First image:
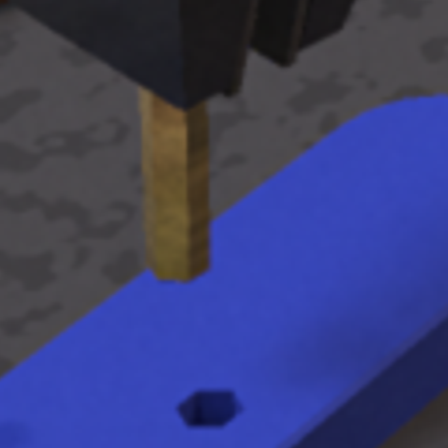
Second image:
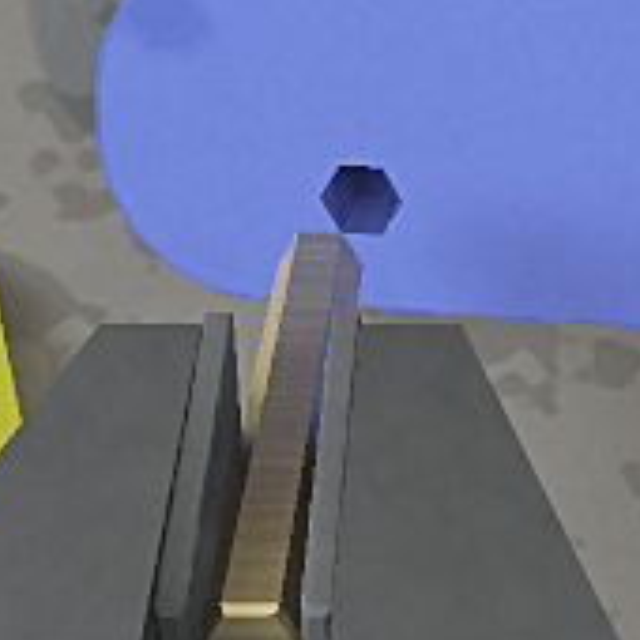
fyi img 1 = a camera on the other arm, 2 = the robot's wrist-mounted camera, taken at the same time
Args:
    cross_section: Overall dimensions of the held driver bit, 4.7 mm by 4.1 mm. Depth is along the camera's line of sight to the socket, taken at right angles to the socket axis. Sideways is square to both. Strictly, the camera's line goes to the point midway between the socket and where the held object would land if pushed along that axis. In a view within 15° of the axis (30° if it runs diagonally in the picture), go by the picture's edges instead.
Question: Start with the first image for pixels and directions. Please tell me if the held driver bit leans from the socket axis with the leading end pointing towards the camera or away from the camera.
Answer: towards

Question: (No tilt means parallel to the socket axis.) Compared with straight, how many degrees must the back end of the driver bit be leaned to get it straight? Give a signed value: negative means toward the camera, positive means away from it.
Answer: -6°

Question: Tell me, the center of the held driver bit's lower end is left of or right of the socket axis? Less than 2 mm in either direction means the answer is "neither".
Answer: neither

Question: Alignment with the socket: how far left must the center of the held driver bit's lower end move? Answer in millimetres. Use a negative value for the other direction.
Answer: -1

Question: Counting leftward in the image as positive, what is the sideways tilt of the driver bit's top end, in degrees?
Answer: -5°

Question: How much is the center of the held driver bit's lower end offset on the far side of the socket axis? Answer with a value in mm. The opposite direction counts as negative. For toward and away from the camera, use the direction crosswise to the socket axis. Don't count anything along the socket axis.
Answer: +1

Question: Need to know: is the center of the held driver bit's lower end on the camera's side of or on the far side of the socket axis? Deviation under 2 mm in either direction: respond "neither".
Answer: neither
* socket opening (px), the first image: (209, 408)
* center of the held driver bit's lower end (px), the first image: (178, 270)
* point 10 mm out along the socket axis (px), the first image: (195, 298)
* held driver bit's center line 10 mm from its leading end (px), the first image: (175, 145)
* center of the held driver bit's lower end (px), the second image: (321, 263)
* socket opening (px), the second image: (361, 200)
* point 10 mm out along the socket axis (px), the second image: (326, 272)
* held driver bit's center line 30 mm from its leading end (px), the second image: (267, 562)
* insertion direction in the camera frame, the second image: [0.11, -0.30, 0.95]
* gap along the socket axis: 12 mm
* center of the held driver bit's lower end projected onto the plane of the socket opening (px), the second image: (363, 178)
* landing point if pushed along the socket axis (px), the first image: (195, 401)

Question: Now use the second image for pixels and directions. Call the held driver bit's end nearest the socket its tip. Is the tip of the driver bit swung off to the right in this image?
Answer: No.

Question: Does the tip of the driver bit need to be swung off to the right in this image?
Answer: Yes.
